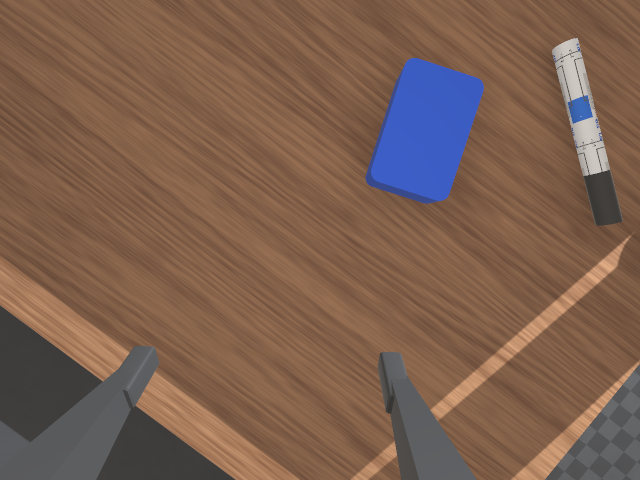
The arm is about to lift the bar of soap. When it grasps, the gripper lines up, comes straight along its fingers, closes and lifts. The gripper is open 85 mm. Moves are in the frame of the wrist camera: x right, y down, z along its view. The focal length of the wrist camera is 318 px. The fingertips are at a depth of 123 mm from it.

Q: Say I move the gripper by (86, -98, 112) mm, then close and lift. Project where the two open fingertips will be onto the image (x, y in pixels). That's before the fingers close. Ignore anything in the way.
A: (351, 166) and (466, 169)

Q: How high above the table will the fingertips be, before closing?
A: 17 mm

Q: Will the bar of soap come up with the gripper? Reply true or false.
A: true

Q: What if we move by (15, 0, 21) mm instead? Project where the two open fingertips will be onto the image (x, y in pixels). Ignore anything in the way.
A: (214, 338) and (403, 343)
